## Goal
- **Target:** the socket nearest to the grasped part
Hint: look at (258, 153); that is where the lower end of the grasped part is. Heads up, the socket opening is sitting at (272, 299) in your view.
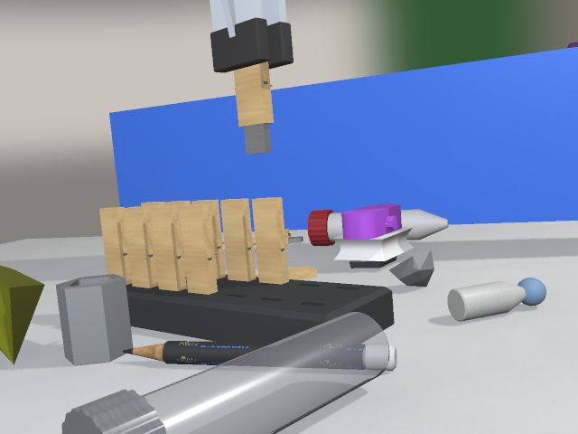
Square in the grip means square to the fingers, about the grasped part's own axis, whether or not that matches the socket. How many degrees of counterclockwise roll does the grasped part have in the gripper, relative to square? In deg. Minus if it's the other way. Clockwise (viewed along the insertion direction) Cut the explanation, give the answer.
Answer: 5
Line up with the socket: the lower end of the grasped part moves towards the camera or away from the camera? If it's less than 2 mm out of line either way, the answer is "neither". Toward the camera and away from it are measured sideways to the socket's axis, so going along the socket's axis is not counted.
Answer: neither
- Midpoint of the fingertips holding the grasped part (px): (253, 67)
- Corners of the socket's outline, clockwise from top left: (259, 299), (265, 297), (285, 299), (279, 301)
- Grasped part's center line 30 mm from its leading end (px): (251, 72)
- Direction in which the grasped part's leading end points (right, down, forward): [0.09, 0.99, 0.10]
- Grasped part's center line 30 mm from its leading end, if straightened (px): (251, 72)
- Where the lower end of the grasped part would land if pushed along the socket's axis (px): (272, 299)
